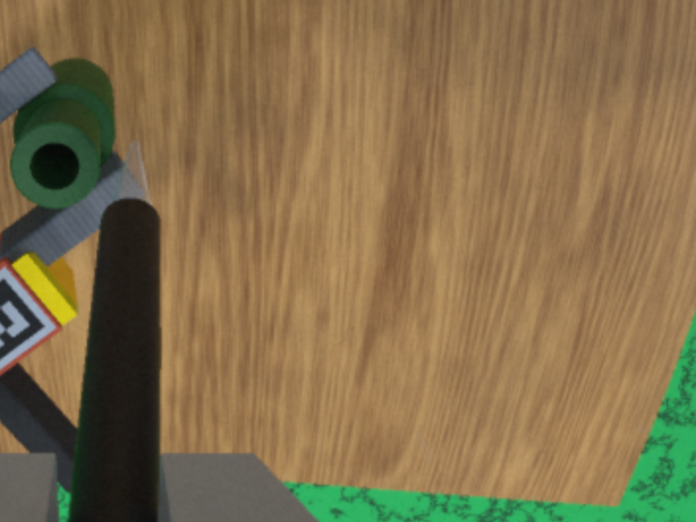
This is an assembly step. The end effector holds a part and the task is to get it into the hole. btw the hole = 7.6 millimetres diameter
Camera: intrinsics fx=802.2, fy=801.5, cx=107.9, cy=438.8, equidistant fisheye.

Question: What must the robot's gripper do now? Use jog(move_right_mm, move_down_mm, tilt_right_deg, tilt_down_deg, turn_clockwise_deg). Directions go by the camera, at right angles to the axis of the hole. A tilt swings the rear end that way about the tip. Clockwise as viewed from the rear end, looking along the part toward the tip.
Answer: jog(-12.2, 3.6, 3, -13, 0)
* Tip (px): (134, 143)
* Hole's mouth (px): (54, 166)
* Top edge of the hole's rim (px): (54, 142)
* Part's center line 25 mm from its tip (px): (130, 225)
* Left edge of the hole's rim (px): (29, 166)
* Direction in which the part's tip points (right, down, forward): [0.05, -0.72, 0.70]
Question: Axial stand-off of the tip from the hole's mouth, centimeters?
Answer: Can't tell exactly when looking along the axis: roughly 0 to 0.6 cm. A look from the side would settle it.
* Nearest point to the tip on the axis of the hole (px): (54, 166)
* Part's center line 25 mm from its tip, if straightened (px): (141, 184)
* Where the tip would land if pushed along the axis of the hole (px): (134, 143)
